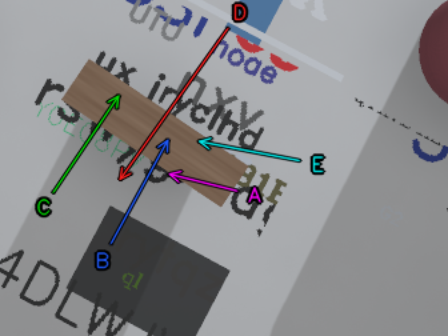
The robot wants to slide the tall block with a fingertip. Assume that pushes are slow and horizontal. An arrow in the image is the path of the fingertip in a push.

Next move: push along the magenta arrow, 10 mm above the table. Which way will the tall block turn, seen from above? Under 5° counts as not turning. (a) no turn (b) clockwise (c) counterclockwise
b
